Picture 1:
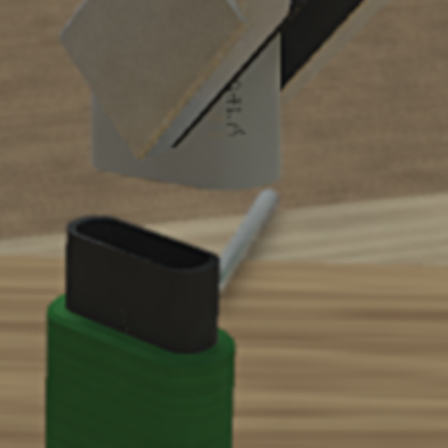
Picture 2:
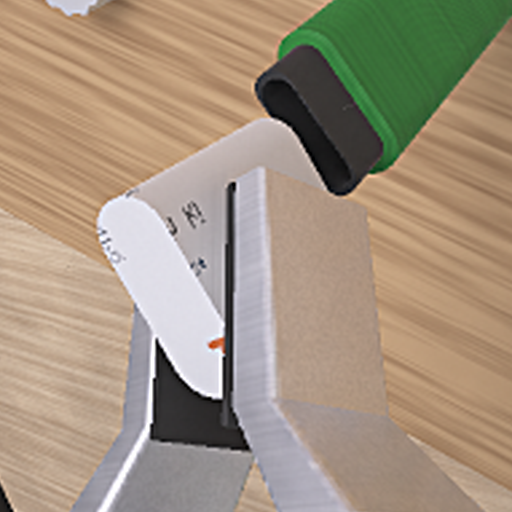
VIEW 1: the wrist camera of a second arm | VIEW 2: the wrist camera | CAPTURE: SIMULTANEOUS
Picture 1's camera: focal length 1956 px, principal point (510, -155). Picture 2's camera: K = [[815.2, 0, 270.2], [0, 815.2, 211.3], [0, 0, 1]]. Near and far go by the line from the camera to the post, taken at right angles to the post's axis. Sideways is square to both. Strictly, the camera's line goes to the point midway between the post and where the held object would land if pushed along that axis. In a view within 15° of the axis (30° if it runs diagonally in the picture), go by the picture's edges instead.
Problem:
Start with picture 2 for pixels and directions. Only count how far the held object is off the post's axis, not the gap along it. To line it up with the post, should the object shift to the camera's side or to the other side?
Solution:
the camera's side
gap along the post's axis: 10 mm
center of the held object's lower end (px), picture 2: (299, 201)
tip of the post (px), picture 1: (142, 242)
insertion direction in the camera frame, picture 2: [0.49, -0.52, 0.70]
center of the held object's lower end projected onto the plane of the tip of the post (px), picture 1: (182, 255)
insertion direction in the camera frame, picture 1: [-0.06, 0.98, 0.20]
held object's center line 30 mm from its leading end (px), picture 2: (174, 297)
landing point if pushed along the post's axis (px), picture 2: (331, 166)

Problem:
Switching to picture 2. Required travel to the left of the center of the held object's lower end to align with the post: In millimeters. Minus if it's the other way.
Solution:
6

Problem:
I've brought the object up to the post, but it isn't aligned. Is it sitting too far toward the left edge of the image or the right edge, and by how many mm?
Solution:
The right edge, 6 mm
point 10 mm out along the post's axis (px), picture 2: (273, 166)
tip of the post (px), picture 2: (305, 135)
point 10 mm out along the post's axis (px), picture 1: (144, 165)
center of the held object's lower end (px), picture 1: (184, 173)

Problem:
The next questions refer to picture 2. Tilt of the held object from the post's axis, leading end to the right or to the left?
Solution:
right

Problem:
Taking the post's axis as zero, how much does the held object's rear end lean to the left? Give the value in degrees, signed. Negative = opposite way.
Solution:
6

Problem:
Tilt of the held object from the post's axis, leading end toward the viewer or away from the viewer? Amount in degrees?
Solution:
away, 7°

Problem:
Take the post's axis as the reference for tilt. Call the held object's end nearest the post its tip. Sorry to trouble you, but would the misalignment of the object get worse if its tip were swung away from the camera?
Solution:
Yes
